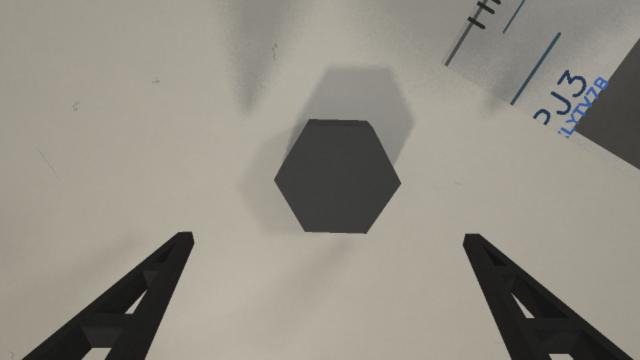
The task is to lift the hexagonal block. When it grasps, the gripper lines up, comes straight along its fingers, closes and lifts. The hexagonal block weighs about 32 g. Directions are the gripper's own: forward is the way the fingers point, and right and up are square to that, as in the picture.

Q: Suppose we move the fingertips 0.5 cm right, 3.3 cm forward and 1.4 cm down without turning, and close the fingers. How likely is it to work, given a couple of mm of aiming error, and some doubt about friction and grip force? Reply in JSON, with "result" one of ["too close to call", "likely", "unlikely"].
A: {"result": "too close to call"}
